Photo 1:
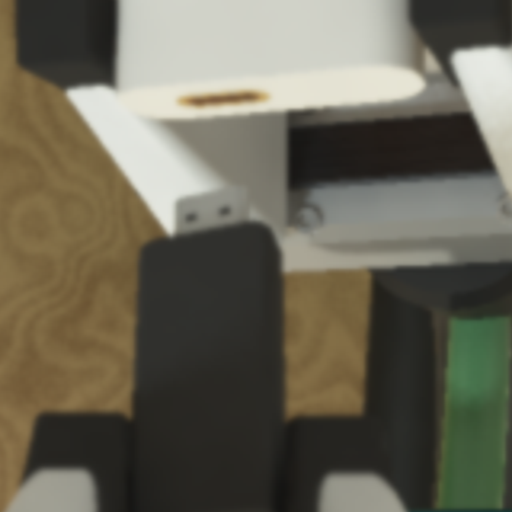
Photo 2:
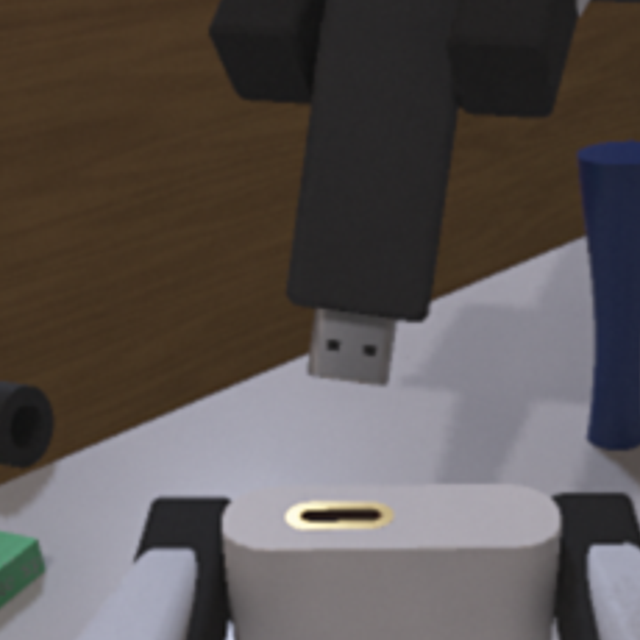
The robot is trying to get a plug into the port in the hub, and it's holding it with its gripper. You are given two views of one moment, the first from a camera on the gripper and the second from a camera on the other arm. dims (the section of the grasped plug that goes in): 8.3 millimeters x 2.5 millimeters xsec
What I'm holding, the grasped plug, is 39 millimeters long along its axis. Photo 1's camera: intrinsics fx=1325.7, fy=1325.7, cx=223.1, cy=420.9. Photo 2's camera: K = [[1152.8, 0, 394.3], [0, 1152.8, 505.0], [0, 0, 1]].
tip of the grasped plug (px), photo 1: [212, 197]
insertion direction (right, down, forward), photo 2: [0.01, 0.86, 0.51]

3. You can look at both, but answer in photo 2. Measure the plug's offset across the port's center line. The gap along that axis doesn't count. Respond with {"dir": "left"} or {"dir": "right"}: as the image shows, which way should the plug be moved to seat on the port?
{"dir": "left"}
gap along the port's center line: 12.3 mm
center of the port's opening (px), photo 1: [223, 98]
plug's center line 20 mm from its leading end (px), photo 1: [209, 354]

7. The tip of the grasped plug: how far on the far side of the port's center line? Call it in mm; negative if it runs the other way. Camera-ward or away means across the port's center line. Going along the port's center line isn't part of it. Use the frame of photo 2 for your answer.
5.8

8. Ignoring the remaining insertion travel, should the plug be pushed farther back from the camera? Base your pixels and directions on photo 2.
No.
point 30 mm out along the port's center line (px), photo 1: [220, 367]
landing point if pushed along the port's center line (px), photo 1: [213, 83]

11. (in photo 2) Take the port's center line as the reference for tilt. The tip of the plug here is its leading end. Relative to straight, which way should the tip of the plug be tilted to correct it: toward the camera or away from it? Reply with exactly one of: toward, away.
away

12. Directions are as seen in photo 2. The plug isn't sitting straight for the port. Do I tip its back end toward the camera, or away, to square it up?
Toward
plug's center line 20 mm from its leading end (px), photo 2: [375, 181]
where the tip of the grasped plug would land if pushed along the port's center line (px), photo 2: [350, 487]

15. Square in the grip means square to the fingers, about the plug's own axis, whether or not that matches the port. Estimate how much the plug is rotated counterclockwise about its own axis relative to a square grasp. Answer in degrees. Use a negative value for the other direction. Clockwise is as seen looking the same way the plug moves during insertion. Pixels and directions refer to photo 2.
18
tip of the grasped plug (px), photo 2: [347, 381]

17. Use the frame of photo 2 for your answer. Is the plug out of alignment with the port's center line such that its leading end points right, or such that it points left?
left

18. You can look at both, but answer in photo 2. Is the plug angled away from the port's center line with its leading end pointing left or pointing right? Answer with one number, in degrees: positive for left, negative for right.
10
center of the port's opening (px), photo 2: [340, 515]

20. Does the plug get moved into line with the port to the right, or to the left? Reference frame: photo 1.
right

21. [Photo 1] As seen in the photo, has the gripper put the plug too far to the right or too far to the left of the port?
It has put it too far to the left.
